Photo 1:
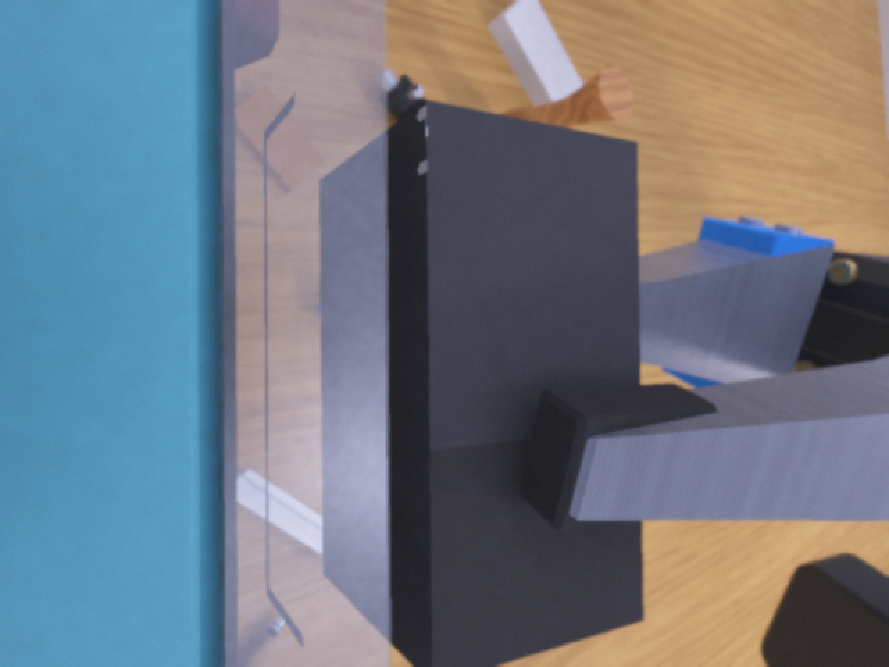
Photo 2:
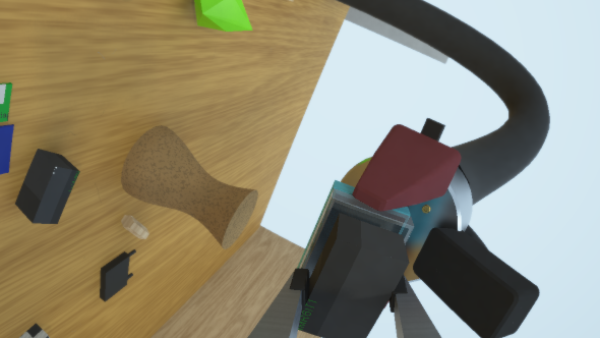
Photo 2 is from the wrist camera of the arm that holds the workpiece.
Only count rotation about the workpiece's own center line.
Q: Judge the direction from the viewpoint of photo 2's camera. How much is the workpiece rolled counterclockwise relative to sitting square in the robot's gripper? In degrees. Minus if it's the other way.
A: -20.2
